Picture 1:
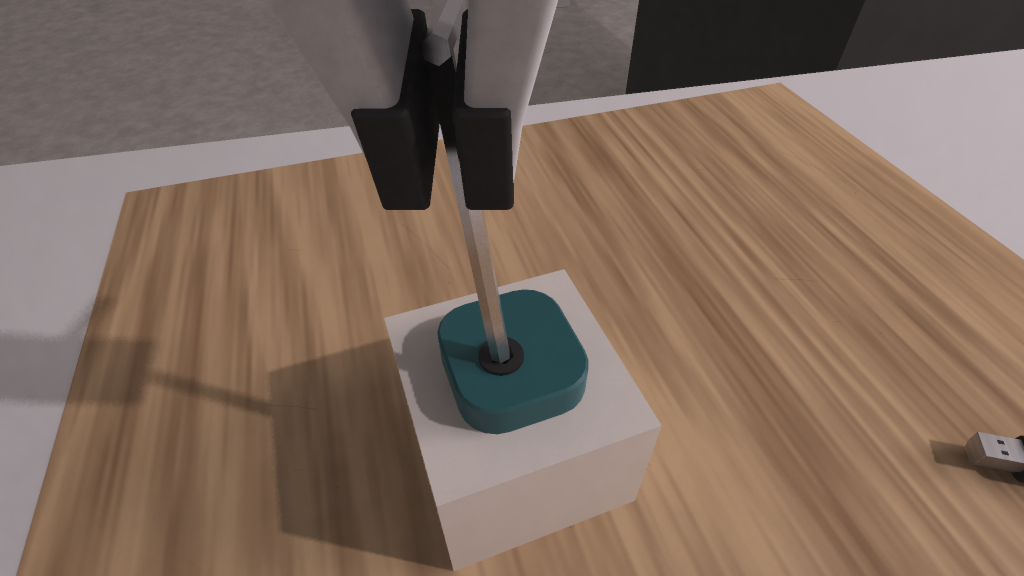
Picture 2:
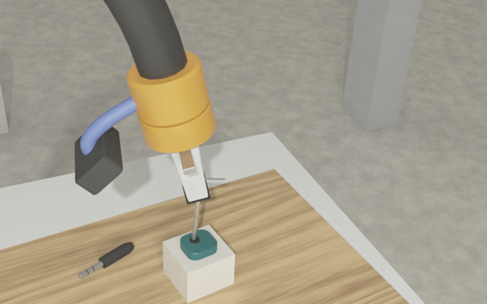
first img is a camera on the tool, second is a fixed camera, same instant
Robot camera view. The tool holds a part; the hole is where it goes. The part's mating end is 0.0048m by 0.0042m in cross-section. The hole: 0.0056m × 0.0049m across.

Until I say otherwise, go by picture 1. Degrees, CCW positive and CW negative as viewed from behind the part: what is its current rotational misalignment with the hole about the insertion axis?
-21.4°
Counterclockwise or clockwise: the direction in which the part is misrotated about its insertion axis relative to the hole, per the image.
clockwise
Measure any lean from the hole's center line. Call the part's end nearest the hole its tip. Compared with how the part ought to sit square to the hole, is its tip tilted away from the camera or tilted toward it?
Toward it
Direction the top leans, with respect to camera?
Away from the camera.
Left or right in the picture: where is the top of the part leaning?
Left
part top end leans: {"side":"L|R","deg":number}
{"side":"L","deg":6.3}
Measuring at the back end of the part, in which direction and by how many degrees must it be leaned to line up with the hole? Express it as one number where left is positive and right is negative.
-6.3°
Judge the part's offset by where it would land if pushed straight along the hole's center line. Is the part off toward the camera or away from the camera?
toward the camera
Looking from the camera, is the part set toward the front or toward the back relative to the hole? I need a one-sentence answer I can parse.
It is set toward the front.
